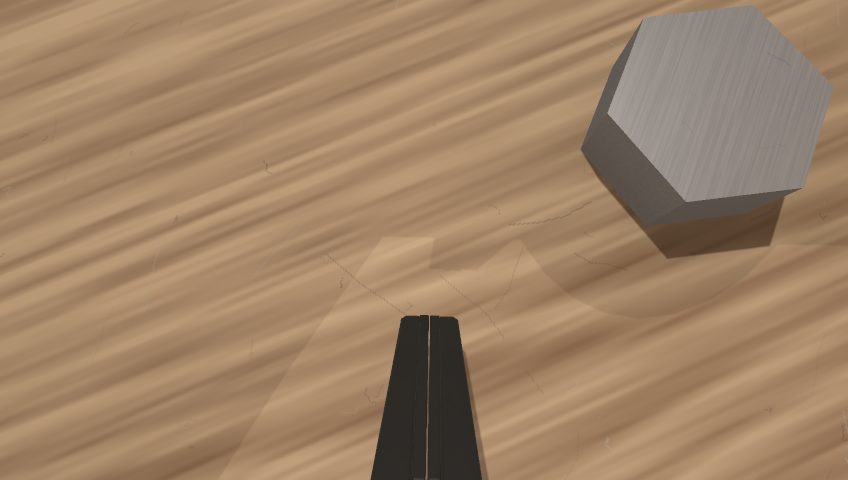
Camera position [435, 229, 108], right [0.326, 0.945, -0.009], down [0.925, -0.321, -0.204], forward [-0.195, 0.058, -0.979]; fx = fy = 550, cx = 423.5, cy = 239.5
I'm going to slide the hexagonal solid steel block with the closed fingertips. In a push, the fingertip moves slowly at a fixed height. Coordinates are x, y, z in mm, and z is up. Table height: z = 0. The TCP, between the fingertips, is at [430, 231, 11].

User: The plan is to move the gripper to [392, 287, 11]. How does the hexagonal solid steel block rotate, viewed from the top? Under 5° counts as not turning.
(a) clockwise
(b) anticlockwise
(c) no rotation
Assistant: a
